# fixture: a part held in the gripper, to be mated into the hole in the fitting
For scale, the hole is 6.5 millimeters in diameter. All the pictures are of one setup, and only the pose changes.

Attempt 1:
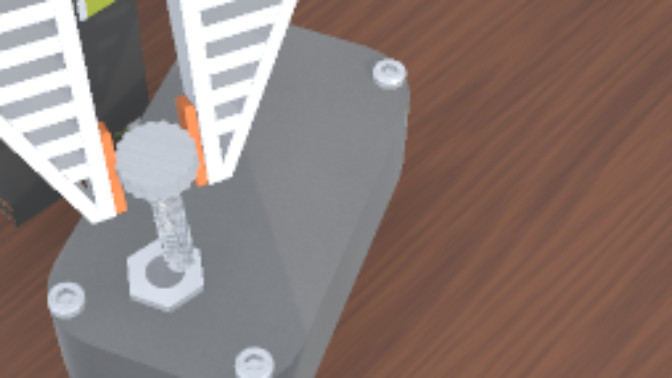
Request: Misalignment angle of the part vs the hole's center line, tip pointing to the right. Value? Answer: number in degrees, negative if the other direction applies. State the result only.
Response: 3.7
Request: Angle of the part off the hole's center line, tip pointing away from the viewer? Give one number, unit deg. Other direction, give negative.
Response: 1.2
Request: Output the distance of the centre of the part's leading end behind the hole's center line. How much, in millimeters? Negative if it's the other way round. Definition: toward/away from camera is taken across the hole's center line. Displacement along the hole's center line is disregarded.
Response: 0.6

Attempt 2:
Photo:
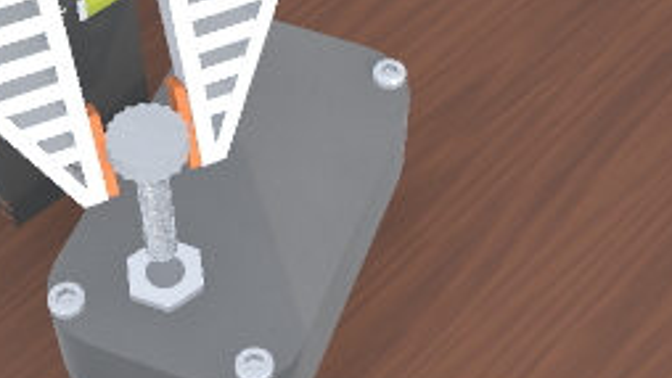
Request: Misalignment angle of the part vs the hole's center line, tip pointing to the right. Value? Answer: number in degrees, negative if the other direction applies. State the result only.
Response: 0.0
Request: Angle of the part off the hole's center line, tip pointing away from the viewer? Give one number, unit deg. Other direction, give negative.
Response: 0.0
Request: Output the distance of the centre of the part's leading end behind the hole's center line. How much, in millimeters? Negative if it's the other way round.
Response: 0.0
